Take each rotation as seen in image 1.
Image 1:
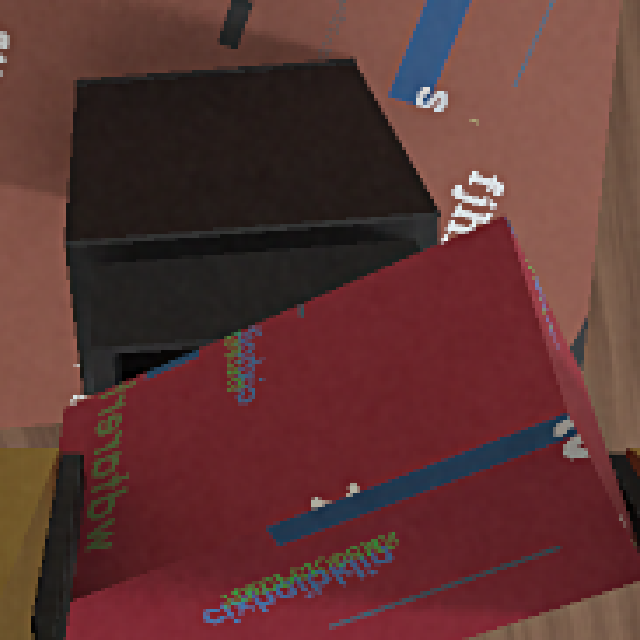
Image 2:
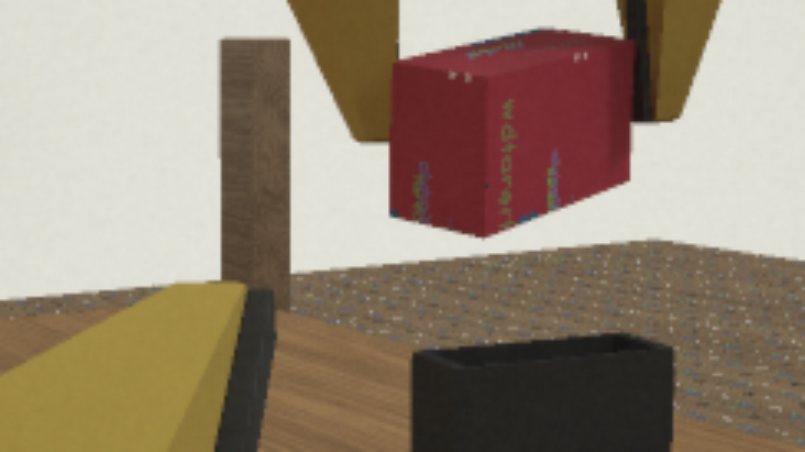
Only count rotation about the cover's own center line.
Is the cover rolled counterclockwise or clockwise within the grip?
counterclockwise

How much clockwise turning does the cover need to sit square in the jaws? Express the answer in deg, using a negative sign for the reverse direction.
30
